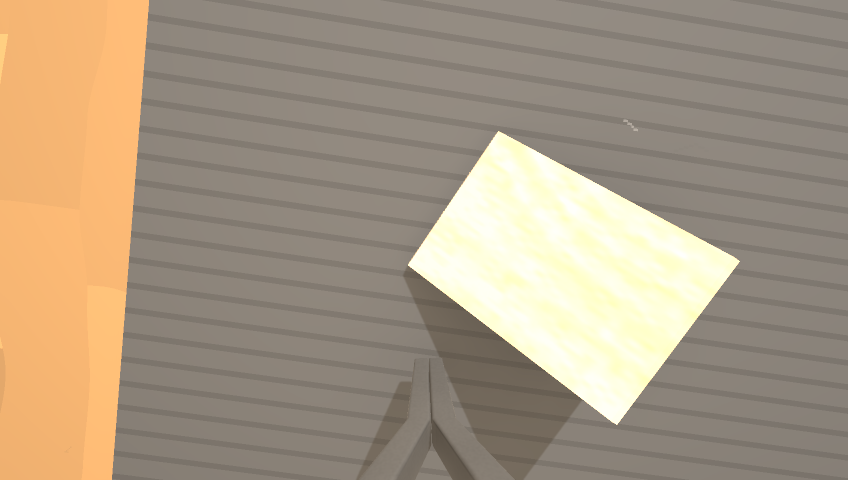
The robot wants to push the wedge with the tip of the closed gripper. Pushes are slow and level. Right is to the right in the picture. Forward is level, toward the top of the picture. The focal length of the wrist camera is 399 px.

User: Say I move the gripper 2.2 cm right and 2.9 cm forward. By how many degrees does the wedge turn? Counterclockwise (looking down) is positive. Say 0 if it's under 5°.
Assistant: -15

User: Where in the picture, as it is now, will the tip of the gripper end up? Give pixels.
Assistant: [498, 284]

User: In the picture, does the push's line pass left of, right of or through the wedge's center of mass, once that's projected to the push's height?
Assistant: Left of it
